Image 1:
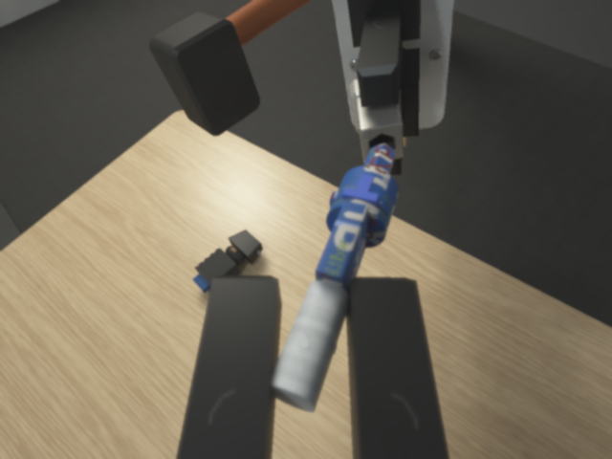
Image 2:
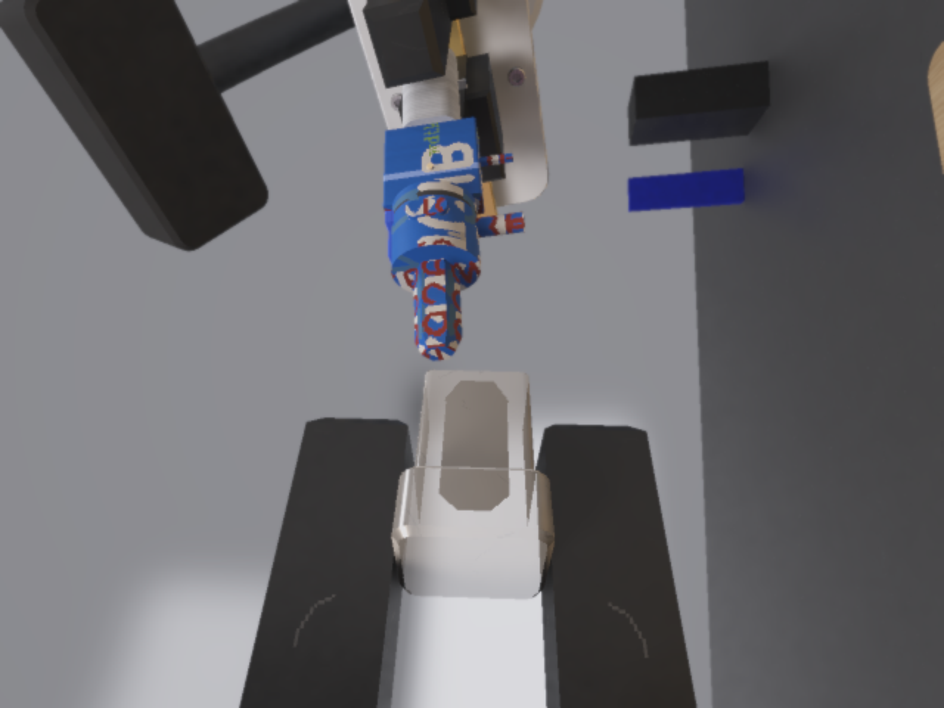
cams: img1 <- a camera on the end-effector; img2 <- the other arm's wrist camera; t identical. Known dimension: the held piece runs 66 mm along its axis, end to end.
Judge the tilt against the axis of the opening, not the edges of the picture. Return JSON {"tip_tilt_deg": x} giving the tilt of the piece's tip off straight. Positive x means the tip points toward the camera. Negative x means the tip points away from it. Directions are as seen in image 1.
{"tip_tilt_deg": -6}
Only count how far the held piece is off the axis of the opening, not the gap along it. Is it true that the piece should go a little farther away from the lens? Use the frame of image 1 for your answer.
Yes
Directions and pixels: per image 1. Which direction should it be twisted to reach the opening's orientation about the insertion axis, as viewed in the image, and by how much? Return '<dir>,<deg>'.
counterclockwise,9
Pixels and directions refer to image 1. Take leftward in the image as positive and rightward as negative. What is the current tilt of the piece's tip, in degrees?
-19°
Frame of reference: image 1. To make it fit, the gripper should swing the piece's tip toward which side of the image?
Left
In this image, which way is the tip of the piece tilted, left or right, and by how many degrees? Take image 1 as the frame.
Right, 19 degrees
